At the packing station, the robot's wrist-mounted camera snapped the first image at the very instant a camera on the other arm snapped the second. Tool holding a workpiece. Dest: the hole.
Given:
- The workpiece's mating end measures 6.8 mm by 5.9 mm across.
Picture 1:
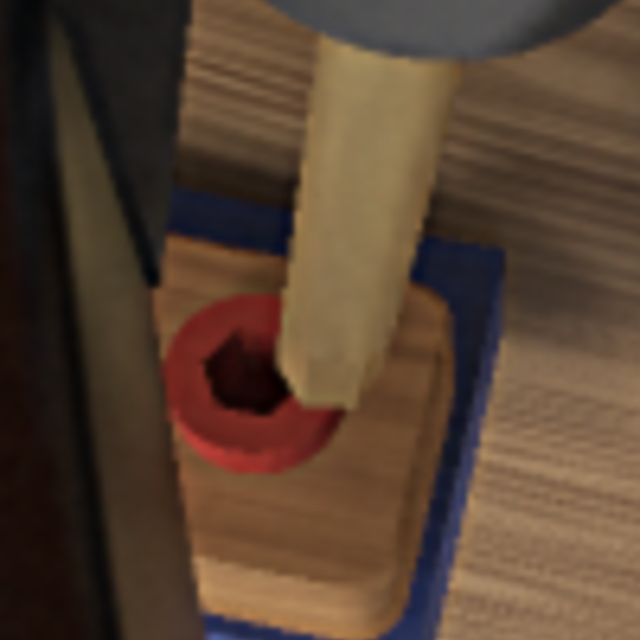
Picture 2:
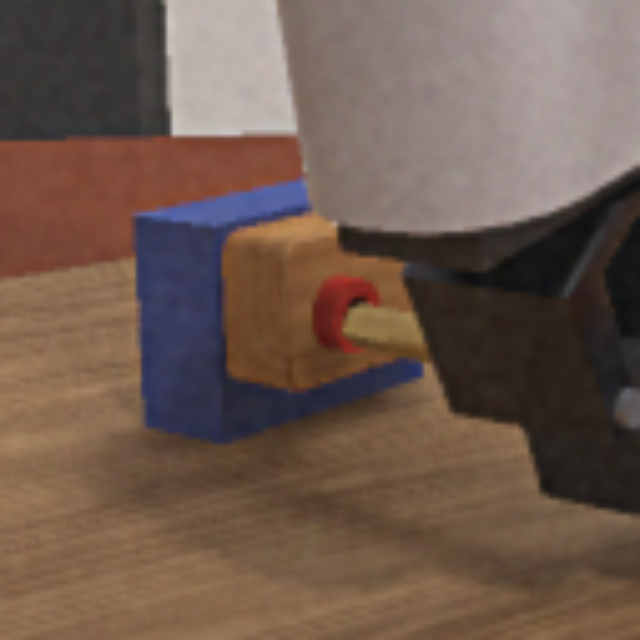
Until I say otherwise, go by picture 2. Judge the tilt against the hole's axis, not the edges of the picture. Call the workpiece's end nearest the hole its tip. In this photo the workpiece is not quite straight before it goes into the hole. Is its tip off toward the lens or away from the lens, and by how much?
Away from the lens, 7°
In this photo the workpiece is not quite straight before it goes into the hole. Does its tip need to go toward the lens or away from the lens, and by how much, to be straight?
Toward the lens, 7°
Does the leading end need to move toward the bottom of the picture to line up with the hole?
No
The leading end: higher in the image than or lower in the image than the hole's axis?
Lower
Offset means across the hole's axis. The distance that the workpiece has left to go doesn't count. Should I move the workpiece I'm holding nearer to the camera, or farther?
I should move it farther.
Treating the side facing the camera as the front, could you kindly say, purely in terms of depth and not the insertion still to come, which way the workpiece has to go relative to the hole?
Toward the back
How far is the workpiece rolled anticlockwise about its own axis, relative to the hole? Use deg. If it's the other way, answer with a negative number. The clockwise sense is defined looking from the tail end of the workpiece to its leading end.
+11
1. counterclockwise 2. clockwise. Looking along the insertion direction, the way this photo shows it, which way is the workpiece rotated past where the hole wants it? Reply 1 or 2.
1
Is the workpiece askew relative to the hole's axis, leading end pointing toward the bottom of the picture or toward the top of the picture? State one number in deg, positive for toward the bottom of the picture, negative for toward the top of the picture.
-2
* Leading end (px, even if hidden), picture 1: (329, 367)
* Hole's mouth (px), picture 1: (252, 372)
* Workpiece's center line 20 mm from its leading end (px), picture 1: (353, 247)
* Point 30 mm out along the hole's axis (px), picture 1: (202, 173)
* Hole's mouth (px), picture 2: (357, 315)
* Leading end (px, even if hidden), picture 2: (356, 324)
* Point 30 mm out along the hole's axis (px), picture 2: (510, 340)
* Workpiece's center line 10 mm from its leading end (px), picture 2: (401, 334)
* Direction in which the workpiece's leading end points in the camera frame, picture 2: [-0.65, -0.15, 0.75]
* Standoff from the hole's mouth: 4.5 mm
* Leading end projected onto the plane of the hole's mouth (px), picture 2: (335, 321)
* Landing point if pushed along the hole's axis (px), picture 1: (333, 391)
